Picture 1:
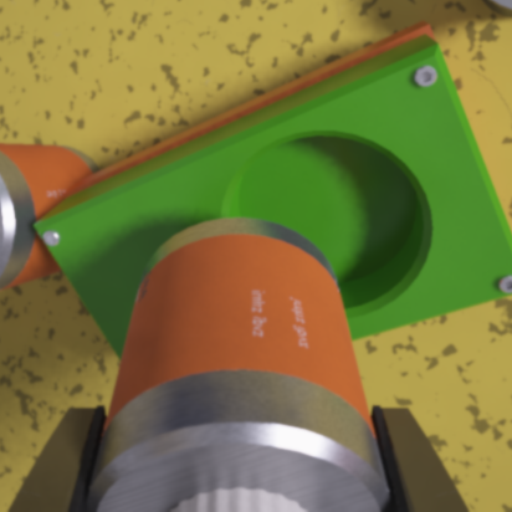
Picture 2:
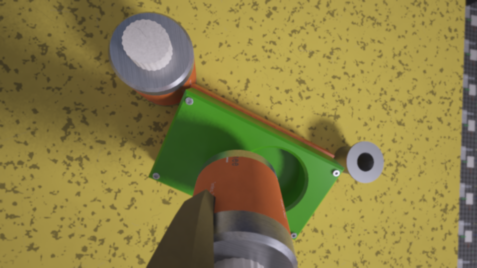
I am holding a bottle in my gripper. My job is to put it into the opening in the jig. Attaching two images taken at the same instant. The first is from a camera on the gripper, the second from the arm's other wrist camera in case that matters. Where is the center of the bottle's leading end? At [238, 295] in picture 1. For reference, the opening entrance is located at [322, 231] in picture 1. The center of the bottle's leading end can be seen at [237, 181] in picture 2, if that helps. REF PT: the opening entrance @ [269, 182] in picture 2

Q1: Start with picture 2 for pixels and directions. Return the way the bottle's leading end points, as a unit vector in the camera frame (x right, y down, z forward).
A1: [0.00, -0.48, 0.88]
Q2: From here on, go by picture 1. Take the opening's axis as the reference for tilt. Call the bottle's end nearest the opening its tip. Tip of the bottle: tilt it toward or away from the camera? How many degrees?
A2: Away, 6°
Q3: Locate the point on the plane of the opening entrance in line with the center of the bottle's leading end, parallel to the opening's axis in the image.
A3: [247, 269]
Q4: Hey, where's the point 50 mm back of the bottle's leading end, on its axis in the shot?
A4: [238, 478]
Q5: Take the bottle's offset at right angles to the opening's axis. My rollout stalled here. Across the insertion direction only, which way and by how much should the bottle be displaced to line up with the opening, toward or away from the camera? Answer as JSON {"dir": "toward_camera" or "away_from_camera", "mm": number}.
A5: {"dir": "toward_camera", "mm": 17.5}
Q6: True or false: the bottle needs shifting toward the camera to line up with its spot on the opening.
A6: True
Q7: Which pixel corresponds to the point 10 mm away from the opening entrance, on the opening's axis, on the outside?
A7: [321, 248]
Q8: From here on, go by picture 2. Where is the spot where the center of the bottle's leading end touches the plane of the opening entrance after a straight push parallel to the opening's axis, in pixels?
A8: [237, 172]
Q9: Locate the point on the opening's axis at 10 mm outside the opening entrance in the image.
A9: [271, 189]
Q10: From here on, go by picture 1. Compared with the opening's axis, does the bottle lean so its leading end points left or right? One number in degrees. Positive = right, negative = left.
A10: -12
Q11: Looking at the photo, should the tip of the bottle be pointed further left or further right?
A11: It should be pointed further right.
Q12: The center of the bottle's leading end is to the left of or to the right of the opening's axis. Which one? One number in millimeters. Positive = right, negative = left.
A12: -18.3
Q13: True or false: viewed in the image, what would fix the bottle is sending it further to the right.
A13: True
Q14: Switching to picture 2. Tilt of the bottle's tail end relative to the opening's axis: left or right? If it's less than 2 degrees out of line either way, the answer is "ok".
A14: Left
